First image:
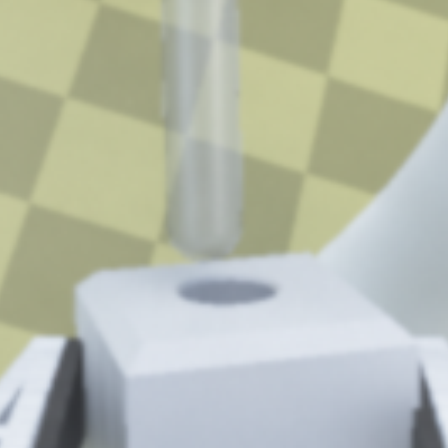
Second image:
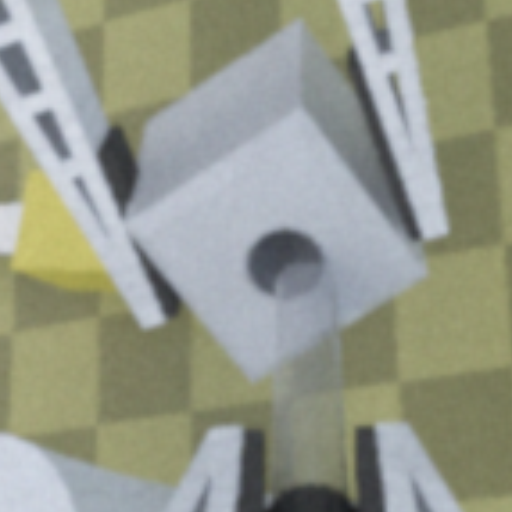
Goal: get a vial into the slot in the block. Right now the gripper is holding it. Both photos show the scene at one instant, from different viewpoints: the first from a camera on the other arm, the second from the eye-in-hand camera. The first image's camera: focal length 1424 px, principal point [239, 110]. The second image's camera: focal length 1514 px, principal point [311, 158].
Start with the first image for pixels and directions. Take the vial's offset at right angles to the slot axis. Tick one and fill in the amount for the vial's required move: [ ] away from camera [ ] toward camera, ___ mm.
Toward camera, 1.1 mm

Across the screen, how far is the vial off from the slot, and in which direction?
2.6 mm to the left

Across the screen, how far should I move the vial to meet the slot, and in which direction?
2.6 mm to the right

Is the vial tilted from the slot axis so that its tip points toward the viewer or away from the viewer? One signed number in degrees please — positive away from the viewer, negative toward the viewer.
-1

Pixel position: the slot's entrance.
[227, 289]

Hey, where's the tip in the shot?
[204, 260]

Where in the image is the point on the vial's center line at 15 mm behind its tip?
[202, 130]

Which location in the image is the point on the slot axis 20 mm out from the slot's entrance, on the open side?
[224, 115]

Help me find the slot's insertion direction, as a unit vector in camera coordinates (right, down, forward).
[0.02, 0.99, 0.17]

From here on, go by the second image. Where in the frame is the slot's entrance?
[285, 266]

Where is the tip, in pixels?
[305, 277]

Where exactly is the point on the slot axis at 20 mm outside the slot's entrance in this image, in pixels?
[285, 336]

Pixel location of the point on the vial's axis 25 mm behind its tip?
[307, 372]

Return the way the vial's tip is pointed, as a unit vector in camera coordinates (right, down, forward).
[-0.01, -0.40, 0.92]

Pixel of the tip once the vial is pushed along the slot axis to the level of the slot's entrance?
[305, 266]

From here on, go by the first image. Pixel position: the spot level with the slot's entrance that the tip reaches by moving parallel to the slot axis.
[205, 286]

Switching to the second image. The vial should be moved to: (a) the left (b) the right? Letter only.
a

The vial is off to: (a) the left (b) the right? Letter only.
b
